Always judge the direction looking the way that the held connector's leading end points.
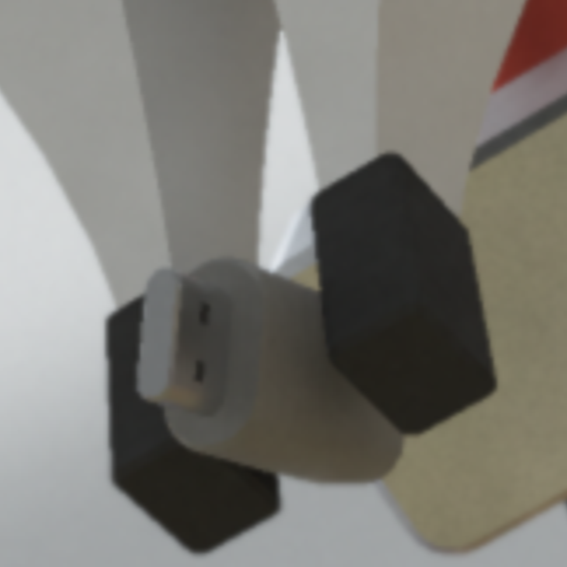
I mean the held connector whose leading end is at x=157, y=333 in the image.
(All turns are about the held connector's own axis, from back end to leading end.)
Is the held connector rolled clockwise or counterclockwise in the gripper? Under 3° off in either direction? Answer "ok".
Counterclockwise
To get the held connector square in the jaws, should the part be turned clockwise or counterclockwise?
Clockwise
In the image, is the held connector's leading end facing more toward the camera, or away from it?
Toward
